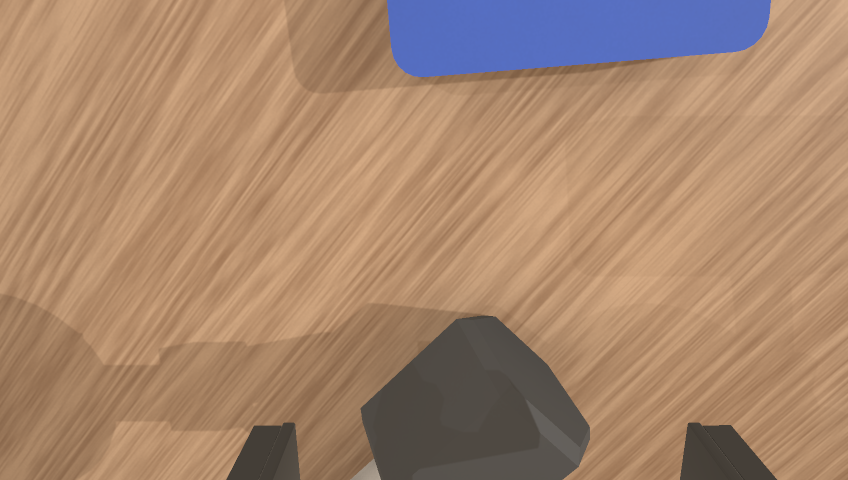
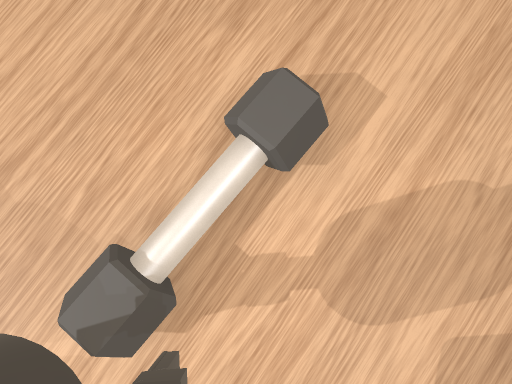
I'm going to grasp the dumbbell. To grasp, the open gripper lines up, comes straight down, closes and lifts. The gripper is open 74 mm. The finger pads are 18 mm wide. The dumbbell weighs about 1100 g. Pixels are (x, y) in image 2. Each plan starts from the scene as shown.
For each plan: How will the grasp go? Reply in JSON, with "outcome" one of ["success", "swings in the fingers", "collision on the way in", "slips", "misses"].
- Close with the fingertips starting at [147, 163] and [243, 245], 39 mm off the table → {"outcome": "misses"}
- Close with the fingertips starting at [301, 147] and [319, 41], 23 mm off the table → {"outcome": "collision on the way in"}
